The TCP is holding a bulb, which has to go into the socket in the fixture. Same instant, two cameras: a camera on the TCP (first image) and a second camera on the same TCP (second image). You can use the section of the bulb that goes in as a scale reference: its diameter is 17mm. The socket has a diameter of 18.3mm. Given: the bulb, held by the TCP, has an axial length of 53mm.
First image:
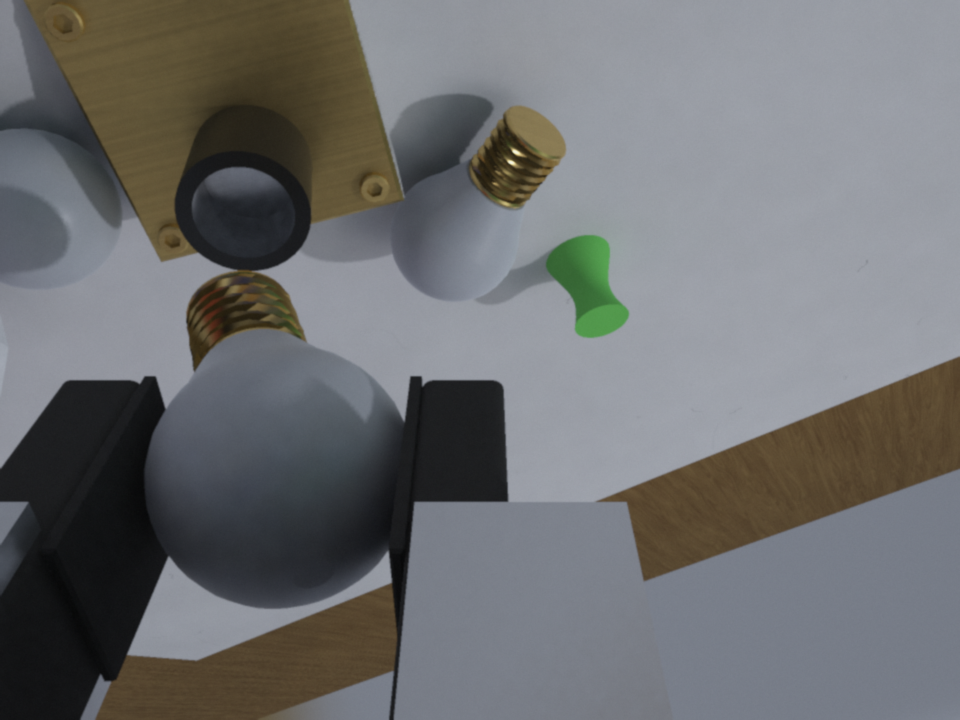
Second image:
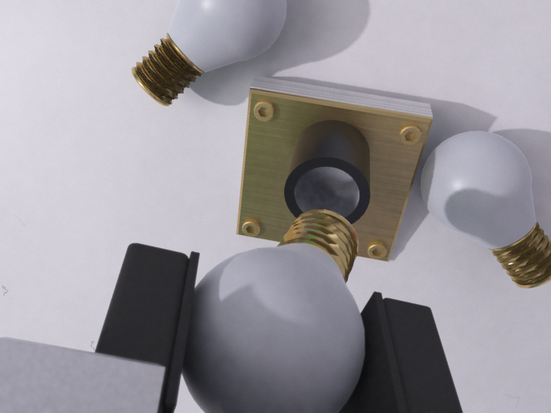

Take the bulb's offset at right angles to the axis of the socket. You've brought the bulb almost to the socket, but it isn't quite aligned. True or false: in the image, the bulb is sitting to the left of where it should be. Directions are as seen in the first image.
False

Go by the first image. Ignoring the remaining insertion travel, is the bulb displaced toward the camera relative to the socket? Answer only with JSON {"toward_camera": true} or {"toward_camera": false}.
{"toward_camera": false}

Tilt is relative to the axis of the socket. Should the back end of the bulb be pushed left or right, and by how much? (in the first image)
Left, 13°

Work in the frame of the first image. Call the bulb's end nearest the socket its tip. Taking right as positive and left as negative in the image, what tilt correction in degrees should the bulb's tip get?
13°

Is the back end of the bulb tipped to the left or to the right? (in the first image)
right
